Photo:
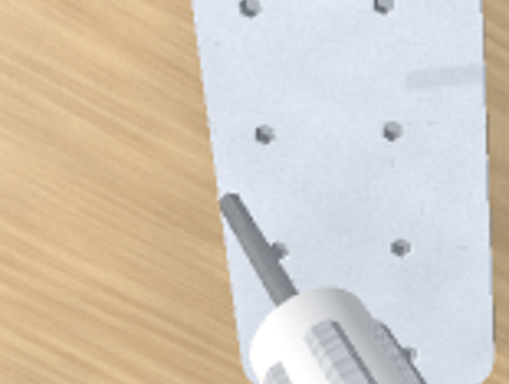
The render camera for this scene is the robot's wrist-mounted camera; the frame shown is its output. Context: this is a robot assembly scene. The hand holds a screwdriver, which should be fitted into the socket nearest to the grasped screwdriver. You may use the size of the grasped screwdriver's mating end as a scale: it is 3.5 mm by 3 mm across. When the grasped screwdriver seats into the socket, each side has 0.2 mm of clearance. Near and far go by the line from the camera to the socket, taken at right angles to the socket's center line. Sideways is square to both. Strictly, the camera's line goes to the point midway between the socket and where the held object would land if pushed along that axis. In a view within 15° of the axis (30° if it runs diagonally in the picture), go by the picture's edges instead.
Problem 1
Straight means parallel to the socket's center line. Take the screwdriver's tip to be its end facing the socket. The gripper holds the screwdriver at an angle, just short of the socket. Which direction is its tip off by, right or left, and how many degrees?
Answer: Left, 31 degrees
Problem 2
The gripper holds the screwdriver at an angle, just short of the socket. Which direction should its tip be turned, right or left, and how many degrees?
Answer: Right, 31 degrees
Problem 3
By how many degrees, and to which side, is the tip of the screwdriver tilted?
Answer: 31° to the left
